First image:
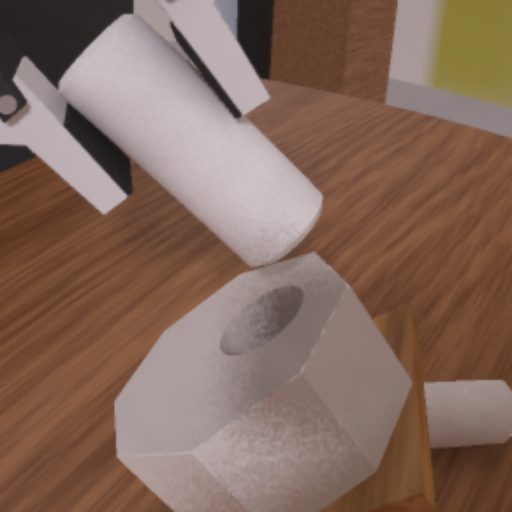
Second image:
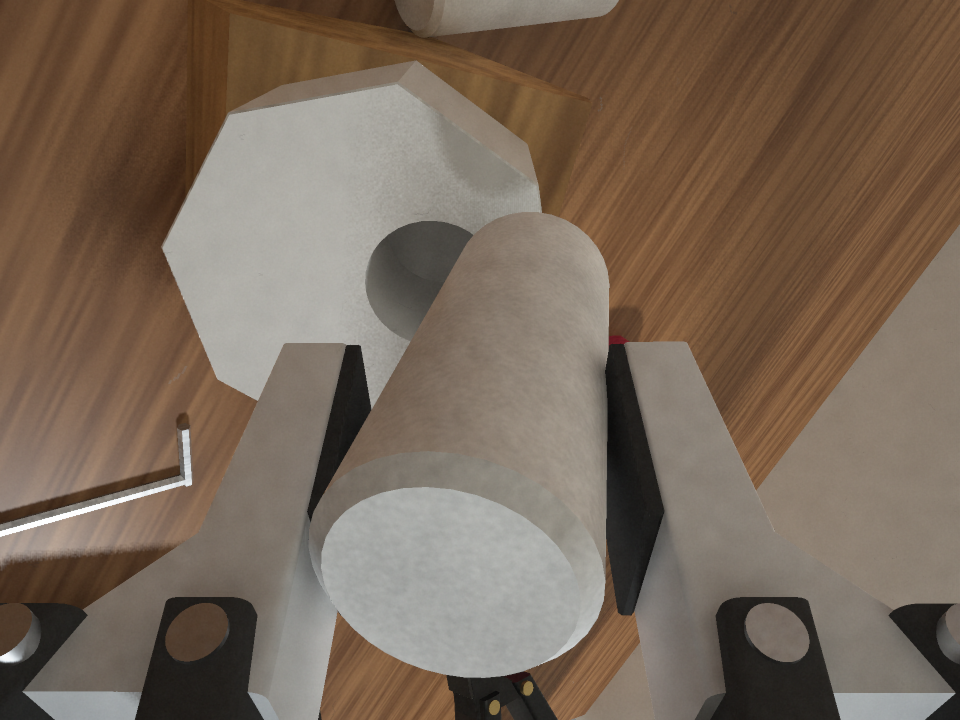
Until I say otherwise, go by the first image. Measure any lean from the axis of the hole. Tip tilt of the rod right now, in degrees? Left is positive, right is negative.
-10°
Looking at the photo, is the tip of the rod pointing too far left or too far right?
It's pointing too far right.
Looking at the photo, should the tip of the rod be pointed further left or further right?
It should be pointed further left.
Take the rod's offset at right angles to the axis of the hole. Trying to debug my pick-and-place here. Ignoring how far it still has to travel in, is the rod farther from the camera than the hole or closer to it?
Farther
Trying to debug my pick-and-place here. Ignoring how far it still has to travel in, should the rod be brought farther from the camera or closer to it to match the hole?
Closer
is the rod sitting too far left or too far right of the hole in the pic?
too far right
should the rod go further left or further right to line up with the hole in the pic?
further left
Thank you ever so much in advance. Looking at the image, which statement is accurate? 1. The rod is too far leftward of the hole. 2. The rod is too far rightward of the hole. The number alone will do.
2
